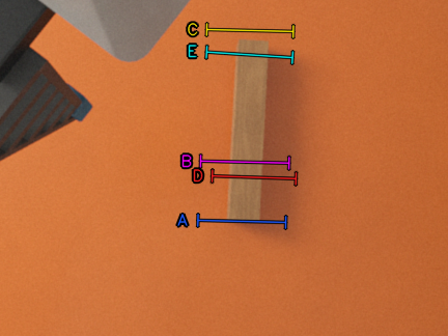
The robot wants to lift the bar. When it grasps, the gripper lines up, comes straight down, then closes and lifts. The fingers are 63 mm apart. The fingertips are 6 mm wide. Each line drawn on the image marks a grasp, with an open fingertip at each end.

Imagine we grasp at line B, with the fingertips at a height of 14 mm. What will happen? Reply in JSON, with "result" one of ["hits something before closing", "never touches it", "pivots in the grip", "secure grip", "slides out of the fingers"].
{"result": "secure grip"}
